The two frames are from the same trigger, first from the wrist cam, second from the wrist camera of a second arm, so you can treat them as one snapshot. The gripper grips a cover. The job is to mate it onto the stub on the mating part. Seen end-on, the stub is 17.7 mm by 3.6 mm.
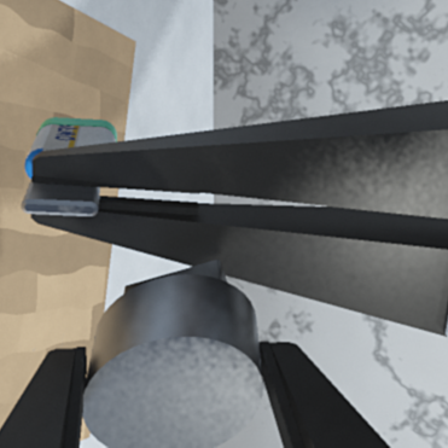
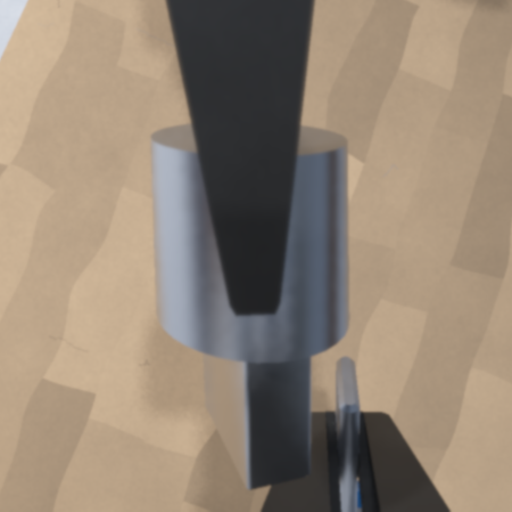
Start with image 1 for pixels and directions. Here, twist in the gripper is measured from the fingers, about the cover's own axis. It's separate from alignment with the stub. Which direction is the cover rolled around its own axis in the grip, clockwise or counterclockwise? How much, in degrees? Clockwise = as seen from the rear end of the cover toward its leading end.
18 deg counterclockwise

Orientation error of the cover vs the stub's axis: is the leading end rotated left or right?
right

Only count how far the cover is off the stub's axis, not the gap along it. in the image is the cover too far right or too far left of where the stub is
too far right

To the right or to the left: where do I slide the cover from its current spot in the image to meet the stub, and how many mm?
To the left, 27 mm

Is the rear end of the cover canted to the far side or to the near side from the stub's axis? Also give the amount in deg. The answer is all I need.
0 deg

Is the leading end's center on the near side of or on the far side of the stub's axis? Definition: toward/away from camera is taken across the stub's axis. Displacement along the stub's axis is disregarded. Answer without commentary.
far side

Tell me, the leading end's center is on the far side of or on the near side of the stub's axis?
far side

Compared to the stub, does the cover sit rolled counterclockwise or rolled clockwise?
counterclockwise

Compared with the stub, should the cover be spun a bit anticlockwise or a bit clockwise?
clockwise

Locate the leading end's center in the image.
(177, 288)

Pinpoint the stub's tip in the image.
(59, 209)

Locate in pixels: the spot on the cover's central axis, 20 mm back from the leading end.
(174, 333)

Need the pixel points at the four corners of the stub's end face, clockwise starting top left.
(25, 203), (93, 206), (93, 214), (24, 211)

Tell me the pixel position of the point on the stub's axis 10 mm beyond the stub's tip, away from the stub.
(55, 225)

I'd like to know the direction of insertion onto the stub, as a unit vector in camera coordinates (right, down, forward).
[-0.05, -0.27, 0.96]

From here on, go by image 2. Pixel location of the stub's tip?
(347, 379)

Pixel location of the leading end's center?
(253, 437)

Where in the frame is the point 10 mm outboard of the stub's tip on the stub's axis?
(348, 330)

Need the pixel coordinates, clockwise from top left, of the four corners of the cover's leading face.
(204, 405), (257, 394), (312, 476), (247, 492)

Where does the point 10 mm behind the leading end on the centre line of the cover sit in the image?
(252, 372)

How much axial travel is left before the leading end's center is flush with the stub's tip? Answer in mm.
8 mm

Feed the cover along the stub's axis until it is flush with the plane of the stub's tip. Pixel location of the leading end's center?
(255, 485)

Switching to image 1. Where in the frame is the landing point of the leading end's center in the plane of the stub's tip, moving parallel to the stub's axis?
(175, 272)

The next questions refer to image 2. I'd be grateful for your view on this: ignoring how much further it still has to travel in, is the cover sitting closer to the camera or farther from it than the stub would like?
closer

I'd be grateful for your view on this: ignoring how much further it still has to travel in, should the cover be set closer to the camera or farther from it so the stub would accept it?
farther
